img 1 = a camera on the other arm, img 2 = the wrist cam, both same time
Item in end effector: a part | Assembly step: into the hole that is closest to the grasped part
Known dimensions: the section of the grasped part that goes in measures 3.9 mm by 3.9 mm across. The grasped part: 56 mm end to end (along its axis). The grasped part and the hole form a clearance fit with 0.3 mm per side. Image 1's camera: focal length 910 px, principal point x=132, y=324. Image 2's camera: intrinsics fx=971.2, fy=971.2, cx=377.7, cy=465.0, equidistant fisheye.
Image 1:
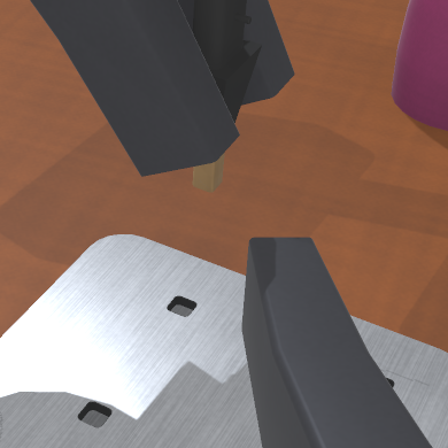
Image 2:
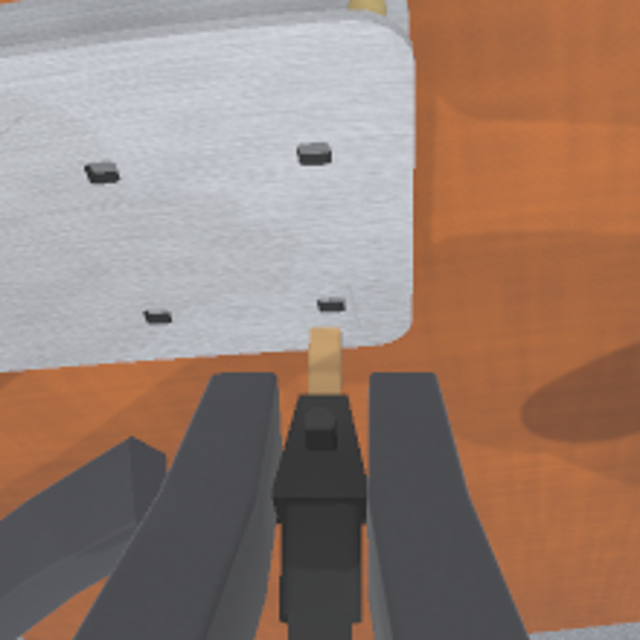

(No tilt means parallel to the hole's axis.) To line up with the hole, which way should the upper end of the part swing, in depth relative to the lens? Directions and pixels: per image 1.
Away from the lens
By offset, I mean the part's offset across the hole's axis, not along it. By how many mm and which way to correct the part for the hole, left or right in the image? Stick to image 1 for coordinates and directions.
3 mm left
